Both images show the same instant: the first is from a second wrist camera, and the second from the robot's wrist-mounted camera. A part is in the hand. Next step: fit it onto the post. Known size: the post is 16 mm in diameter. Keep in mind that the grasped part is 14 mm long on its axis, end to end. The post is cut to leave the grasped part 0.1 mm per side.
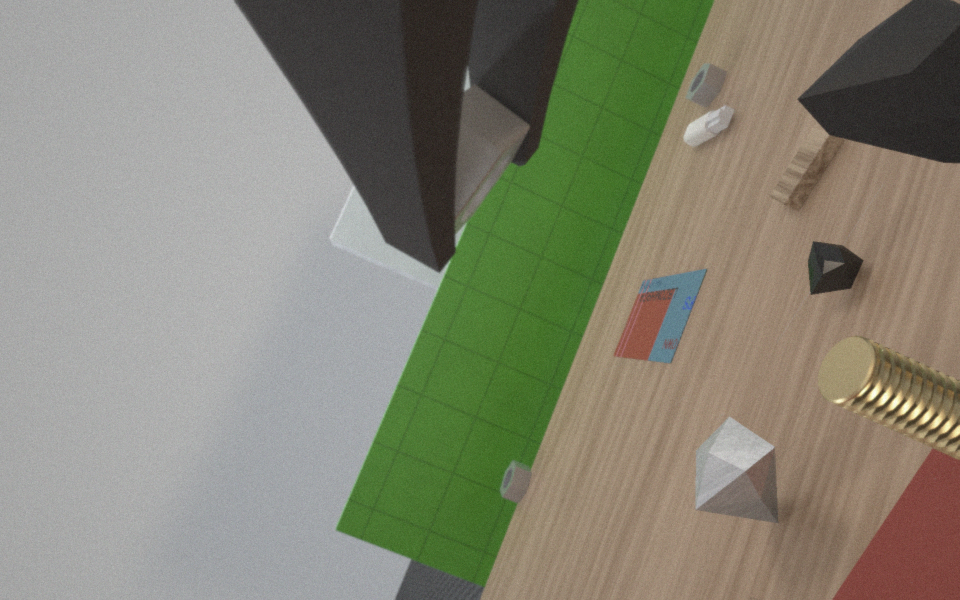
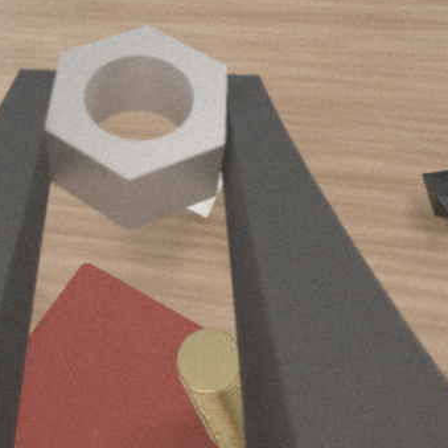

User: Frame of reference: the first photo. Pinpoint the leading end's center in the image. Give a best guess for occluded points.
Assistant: (485, 188)

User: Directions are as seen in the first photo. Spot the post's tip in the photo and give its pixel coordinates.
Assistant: (843, 368)

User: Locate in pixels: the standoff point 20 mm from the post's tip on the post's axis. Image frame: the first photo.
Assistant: (762, 331)

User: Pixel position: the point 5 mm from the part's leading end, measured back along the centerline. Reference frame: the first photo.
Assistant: (465, 173)

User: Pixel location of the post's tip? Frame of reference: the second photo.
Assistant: (208, 358)

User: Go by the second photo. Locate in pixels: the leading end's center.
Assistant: (137, 150)

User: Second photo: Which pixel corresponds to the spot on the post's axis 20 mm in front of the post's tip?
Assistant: (192, 322)

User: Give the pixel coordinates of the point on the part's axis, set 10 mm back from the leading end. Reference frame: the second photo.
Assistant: (138, 111)

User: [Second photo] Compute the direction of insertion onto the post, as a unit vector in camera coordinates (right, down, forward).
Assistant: [0.23, 0.66, 0.72]

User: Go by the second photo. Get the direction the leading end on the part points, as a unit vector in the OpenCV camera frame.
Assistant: [-0.02, 0.68, 0.74]

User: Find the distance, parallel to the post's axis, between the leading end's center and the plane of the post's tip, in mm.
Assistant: 84.7 mm

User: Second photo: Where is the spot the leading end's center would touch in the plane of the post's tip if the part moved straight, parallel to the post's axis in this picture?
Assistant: (222, 359)

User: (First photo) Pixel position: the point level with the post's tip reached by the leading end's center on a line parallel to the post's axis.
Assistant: (847, 353)

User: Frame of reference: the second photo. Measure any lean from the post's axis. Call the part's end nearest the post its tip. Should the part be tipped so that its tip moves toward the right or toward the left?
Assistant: Its tip should move toward the right.

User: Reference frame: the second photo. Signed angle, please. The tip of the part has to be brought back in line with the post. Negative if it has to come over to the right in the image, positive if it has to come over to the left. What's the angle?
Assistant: -13.5°

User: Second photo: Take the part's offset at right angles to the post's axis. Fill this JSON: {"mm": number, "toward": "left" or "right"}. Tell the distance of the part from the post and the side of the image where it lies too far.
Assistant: {"mm": 3.0, "toward": "right"}

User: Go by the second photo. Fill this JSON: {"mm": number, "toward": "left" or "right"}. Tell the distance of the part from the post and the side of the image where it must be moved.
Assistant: {"mm": 3.0, "toward": "left"}

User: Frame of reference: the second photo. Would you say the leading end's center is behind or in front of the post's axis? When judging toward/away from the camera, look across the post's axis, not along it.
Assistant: In front

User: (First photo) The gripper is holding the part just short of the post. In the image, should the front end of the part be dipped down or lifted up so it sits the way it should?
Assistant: up

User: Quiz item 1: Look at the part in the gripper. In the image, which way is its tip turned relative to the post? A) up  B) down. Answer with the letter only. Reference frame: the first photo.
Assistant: B
